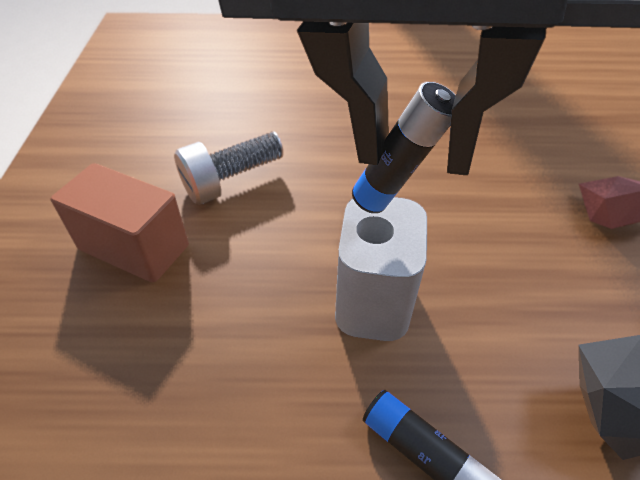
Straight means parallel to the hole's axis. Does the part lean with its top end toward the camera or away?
toward
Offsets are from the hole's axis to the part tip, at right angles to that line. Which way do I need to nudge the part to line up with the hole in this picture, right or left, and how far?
Right, 4 mm
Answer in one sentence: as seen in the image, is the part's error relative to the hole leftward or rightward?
Its error is leftward.
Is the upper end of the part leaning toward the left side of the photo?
No
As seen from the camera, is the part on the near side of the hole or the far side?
far
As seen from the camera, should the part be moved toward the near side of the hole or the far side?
near
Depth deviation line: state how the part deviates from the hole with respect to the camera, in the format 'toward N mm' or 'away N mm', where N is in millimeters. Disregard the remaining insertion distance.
away 2 mm
